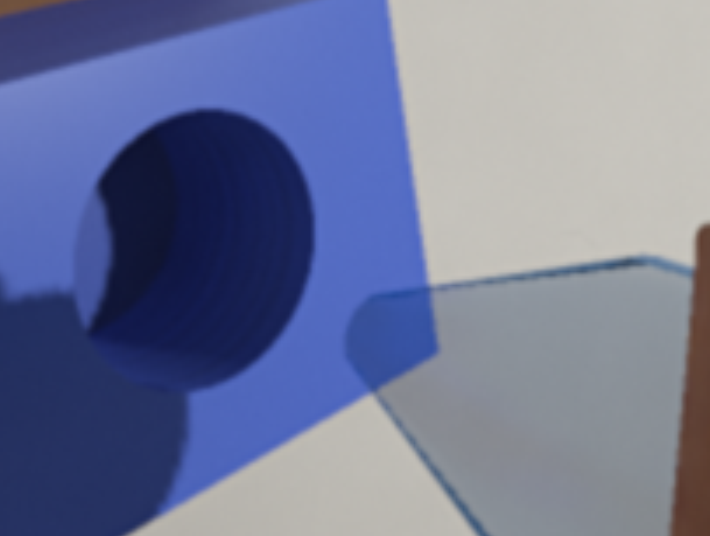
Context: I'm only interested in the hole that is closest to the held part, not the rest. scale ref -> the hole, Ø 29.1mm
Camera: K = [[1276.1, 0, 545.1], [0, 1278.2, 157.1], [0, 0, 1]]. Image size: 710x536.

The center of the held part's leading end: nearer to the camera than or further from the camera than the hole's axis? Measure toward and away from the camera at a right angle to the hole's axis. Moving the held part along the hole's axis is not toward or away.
further
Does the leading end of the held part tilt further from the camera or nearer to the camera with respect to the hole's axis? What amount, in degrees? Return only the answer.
nearer, 6°
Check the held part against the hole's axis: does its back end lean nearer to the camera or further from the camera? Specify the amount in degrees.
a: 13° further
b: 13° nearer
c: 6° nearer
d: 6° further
d
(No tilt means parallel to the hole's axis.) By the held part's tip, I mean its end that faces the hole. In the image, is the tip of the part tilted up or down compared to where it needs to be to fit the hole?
up
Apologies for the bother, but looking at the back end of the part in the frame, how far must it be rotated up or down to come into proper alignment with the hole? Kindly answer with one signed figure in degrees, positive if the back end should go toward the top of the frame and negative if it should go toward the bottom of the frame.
+5°
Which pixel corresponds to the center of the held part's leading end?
[371, 331]
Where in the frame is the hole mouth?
[204, 251]
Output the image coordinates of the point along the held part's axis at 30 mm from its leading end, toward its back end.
[652, 446]
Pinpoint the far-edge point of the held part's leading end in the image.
[395, 336]
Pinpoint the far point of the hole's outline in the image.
[308, 280]
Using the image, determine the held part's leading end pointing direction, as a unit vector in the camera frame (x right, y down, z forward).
[-0.80, -0.22, 0.55]
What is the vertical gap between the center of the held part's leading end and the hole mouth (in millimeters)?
24.2 mm
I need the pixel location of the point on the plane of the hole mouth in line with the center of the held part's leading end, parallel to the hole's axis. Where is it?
[210, 285]
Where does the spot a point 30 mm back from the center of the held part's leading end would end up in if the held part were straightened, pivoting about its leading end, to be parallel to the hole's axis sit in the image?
[642, 407]
